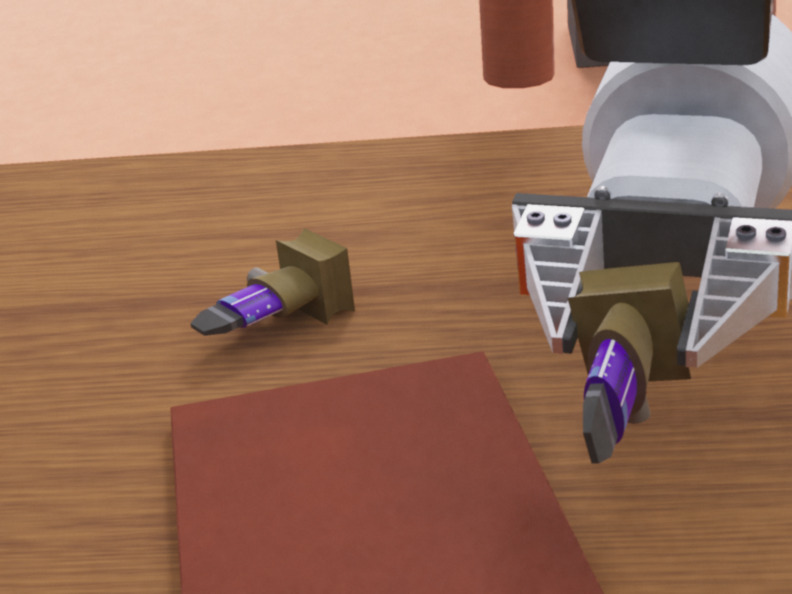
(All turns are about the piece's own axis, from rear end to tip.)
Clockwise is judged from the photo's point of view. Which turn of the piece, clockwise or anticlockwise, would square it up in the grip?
clockwise
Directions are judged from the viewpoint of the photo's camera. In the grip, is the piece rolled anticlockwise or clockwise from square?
anticlockwise
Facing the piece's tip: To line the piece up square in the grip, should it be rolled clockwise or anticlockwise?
clockwise
